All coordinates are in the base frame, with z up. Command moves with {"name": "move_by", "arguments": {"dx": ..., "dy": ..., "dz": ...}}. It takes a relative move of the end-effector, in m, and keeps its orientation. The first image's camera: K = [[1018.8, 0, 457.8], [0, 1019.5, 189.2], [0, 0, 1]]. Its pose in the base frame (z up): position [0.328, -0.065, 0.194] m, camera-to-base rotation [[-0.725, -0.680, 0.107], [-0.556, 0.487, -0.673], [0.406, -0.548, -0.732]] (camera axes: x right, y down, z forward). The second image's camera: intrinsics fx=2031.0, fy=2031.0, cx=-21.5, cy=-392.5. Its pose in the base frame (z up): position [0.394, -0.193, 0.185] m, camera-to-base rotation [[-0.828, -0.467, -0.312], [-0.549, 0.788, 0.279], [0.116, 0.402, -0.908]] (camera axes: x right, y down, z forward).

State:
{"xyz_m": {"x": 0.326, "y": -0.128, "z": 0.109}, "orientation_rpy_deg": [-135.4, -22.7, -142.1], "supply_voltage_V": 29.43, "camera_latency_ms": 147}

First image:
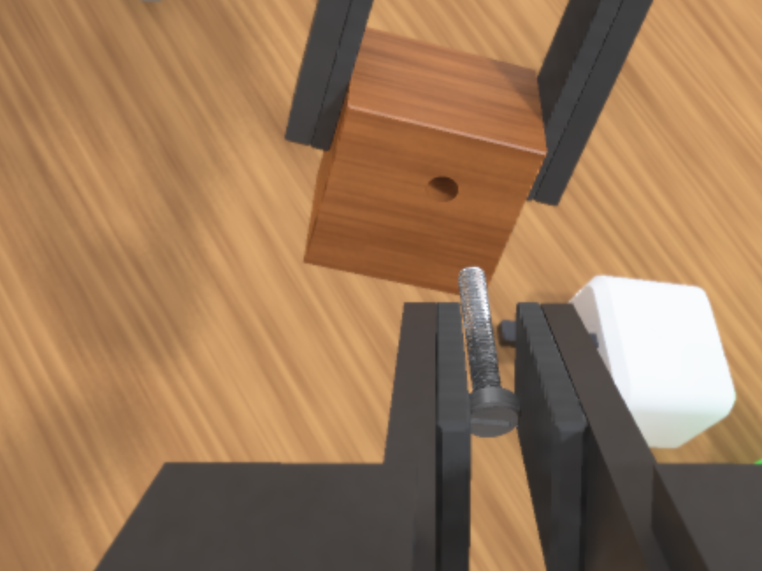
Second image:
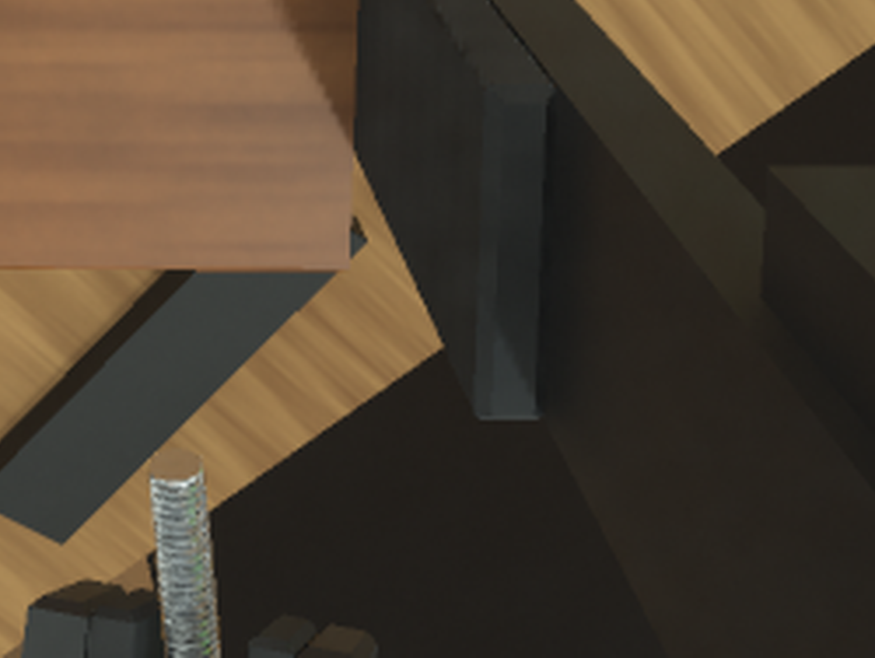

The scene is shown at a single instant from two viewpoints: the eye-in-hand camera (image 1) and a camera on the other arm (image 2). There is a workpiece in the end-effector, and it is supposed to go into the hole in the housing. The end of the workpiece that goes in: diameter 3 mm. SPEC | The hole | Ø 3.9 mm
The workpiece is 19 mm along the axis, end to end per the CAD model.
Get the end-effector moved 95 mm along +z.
{"name": "move_by", "arguments": {"dx": 0.000, "dy": 0.000, "dz": 0.095}}
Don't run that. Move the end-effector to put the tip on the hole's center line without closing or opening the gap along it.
{"name": "move_by", "arguments": {"dx": 0.002, "dy": 0.002, "dz": -0.001}}
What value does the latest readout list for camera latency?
147 ms
